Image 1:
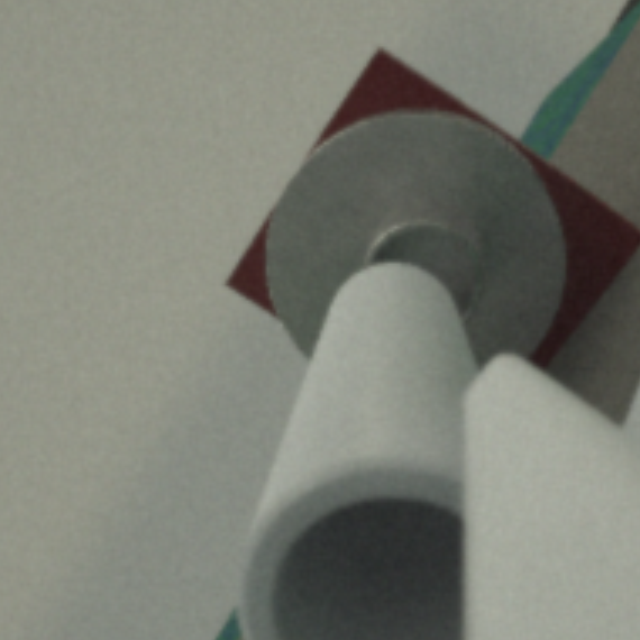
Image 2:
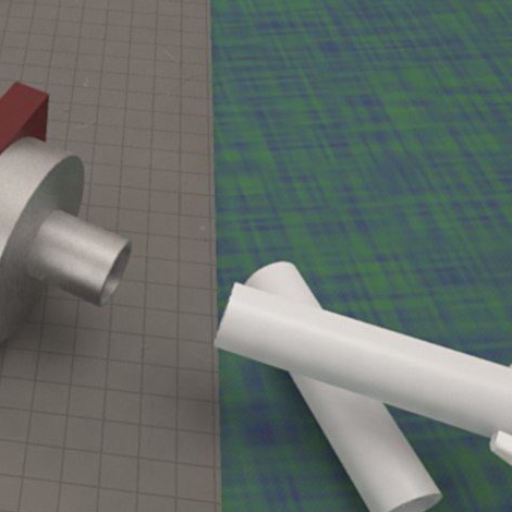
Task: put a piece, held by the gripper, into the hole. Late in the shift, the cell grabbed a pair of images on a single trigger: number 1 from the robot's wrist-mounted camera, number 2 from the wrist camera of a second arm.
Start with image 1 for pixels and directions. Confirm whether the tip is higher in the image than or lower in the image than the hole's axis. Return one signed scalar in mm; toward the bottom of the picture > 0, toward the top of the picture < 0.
-2
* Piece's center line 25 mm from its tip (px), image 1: (393, 357)
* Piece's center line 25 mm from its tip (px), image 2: (292, 336)
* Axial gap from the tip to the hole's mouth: 44 mm
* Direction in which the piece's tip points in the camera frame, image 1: [0.02, -0.27, 0.96]
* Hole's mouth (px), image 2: (116, 274)
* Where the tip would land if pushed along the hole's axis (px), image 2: (117, 267)
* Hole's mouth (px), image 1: (422, 281)
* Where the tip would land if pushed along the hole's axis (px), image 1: (406, 271)
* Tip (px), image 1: (393, 328)
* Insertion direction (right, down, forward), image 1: [0.09, -0.38, 0.92]
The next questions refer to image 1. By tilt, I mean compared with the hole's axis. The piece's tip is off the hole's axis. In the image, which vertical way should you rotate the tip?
Up
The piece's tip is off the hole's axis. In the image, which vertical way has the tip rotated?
Down
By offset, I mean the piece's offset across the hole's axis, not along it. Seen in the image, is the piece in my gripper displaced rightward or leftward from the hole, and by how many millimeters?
Leftward, 4 mm
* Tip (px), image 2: (224, 314)
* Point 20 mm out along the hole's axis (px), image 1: (418, 305)
